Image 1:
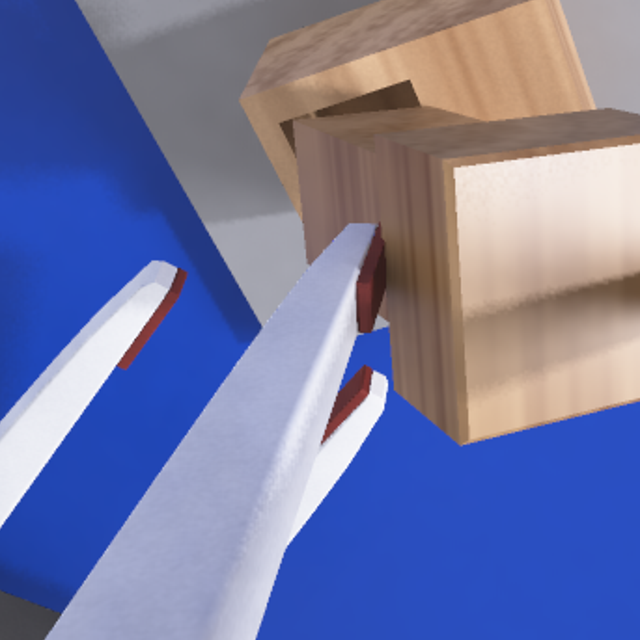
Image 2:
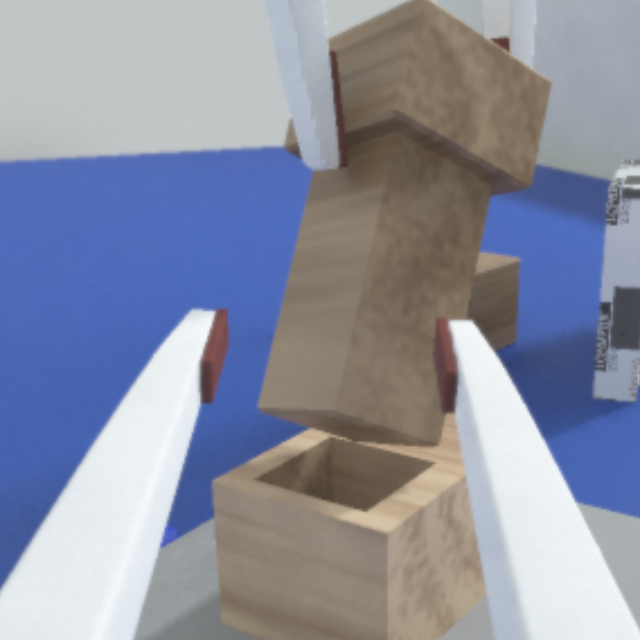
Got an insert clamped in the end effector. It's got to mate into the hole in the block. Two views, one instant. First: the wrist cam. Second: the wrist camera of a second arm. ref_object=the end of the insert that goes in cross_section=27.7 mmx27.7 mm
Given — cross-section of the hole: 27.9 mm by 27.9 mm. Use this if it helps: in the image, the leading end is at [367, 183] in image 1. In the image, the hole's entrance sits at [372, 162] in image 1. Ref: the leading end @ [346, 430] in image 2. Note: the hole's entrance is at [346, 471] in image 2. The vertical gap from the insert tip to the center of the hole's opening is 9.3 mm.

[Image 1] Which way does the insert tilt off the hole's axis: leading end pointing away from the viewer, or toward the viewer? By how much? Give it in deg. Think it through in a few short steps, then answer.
Leading end at [367, 183]
50 mm back along its center line: [477, 235]
If it were straight, that would be at [333, 323]
The difference has a component of 96.2 px toward the viewer
At about 5.33 px/mm, that's 96.2 / 5.33 = 18.0 mm
Its rear end leans asin(18.0 / 50) = 21° that way, so its leading end points away from the viewer
=> away, 21 degrees
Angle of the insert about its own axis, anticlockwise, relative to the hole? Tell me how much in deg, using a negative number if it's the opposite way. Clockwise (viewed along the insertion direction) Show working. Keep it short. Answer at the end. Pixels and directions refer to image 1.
Across its leading end, its midline runs from [361, 117] to [372, 247]
Matched to the hole, that would run from [339, 124] to [393, 239]
So it's rolled about 21° clockwise
=> -21
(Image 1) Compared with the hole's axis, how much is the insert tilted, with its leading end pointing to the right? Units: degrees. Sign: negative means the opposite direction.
-22
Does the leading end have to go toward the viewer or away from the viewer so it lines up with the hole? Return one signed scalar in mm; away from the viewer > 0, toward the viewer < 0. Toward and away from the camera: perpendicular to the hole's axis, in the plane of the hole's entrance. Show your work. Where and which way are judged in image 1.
Image 1: leading end at [367, 183], hole at [372, 162]
Image 2: leading end at [346, 430], hole at [346, 471]
Let g be the gap along the axis, d the offset away from image 1's camera, and s the offset to the right in image 1
s ≈ 0.0 mm
In image 1 it looks 4.1 mm out along the axis: 0.44 g + 0.9 d = 4.1
In image 2 it looks 8.5 mm out along the axis: 0.91 g - 0.39 d + 0.14 s = 8.5
Solving: g = 9.3 mm, d = 0.0 mm
=> 0.0
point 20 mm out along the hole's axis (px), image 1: [360, 208]
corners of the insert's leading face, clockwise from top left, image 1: [296, 124], [423, 110], [432, 237], [309, 257]
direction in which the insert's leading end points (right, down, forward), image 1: [-0.48, -0.27, 0.83]
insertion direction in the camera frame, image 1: [-0.02, -0.55, 0.83]
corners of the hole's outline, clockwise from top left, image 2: [253, 479], [330, 436], [437, 462], [365, 512]
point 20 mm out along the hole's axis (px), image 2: [345, 381]
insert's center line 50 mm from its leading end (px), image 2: [396, 205]
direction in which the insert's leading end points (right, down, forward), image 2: [-0.22, 0.97, -0.14]
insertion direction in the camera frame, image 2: [0.02, 0.94, 0.34]
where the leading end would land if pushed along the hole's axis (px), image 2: [346, 471]
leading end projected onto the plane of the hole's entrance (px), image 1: [372, 162]
